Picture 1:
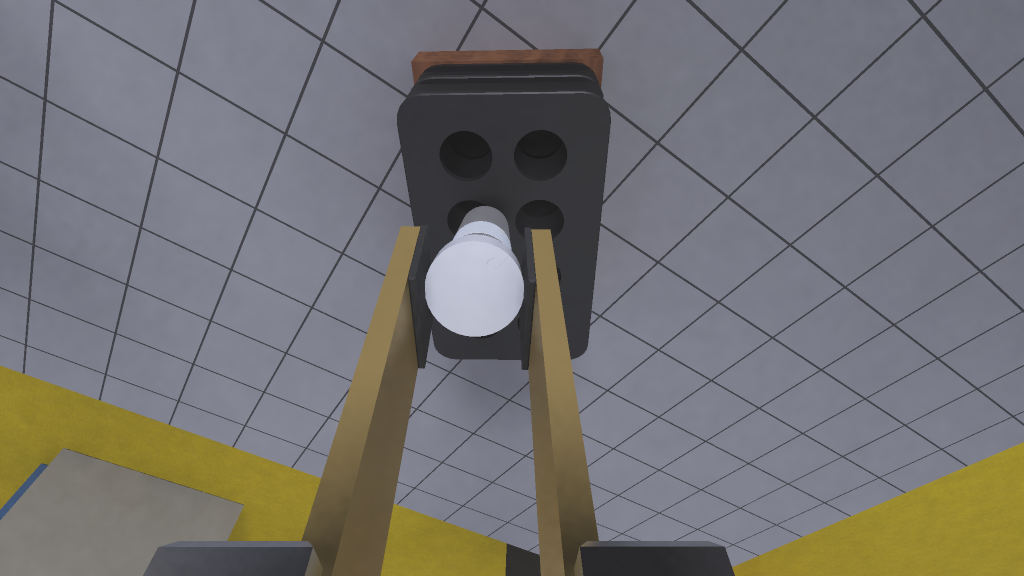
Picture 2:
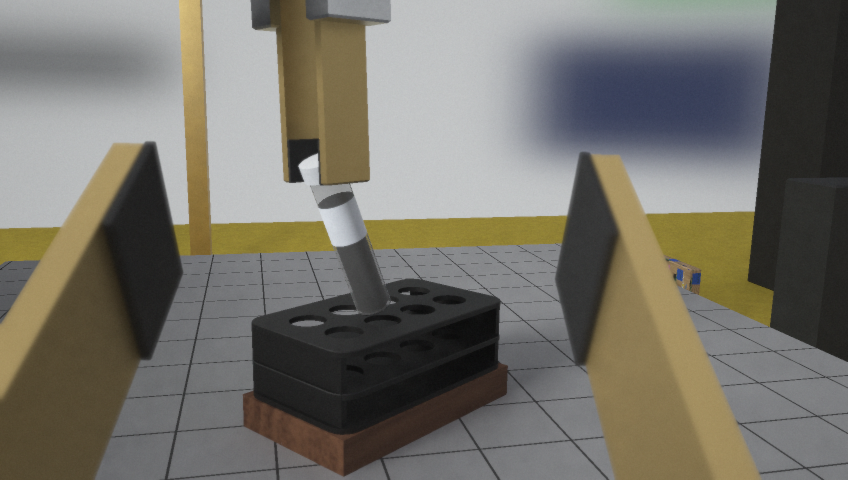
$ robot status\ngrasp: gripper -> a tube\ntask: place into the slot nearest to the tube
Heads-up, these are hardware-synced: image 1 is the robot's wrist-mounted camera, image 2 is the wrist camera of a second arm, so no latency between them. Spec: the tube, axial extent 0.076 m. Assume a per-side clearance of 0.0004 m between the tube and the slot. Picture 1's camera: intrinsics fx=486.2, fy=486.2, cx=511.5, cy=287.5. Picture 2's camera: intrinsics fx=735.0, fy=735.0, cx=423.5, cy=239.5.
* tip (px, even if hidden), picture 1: (485, 229)
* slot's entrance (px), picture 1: (471, 222)
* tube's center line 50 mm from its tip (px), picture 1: (479, 261)
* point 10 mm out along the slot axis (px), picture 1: (468, 236)
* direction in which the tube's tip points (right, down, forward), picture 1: [-0.03, -0.28, 0.96]
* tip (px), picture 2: (374, 306)
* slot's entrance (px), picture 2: (382, 320)
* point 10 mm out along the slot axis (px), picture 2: (383, 299)
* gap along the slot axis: 5.6 mm
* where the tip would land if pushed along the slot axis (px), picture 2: (374, 317)
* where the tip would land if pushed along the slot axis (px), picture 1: (486, 221)
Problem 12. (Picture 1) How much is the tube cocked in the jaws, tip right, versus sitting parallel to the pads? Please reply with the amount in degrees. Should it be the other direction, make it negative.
0
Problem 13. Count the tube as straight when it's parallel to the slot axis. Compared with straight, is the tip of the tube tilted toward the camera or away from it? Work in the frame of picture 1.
The tip is tilted 22° away from the camera.
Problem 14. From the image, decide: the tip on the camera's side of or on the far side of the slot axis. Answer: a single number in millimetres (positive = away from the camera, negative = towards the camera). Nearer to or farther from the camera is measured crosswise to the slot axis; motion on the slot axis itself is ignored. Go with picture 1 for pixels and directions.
-1.3
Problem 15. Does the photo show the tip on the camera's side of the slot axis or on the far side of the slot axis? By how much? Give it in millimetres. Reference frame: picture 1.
camera's side, 1.3 mm
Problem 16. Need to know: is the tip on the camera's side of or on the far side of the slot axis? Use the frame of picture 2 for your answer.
far side
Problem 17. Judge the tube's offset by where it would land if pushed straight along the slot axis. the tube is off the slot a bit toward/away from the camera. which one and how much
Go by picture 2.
away, 3.7 mm
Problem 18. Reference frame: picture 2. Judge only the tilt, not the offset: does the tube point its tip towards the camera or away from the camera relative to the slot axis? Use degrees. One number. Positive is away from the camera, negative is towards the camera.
+13
